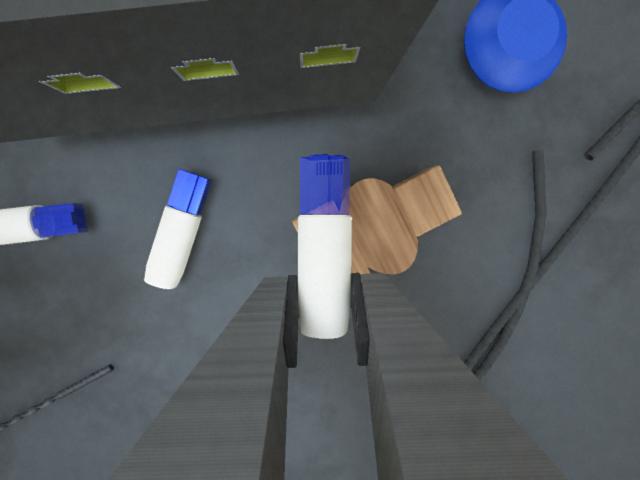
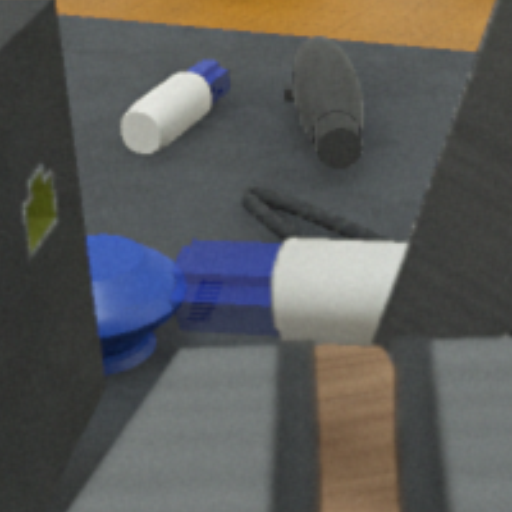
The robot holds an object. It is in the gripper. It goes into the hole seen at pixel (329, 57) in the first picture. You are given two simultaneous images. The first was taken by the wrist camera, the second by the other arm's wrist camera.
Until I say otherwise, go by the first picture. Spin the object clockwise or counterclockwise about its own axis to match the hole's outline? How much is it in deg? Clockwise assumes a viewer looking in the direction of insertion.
Clockwise, 21 degrees

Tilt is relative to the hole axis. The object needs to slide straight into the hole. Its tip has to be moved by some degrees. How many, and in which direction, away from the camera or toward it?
2 degrees, toward the camera.

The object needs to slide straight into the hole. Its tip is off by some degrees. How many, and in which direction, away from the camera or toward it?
2 degrees, away from the camera.

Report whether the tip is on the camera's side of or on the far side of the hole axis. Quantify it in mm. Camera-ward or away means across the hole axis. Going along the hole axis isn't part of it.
Far side, 10 mm

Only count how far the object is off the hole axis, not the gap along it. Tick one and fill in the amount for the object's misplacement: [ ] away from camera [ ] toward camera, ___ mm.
Away from camera, 10 mm

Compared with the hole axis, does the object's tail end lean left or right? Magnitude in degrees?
Left, 7 degrees

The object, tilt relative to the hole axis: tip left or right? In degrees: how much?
Right, 7 degrees

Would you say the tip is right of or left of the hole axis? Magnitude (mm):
Left, 4 mm

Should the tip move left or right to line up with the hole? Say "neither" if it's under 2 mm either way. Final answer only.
Right
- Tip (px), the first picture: [325, 157]
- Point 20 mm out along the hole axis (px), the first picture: [338, 146]
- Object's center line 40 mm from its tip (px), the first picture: [324, 308]
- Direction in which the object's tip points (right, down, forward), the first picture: [0.01, -1.00, -0.06]
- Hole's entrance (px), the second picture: [40, 212]
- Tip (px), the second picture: [185, 284]
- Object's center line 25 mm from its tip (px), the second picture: [354, 293]
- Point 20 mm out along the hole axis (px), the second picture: [176, 214]
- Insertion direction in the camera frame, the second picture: [-0.99, -0.01, 0.13]
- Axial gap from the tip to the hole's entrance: 21 mm
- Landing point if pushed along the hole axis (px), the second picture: [43, 282]
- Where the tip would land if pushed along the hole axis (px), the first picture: [316, 74]
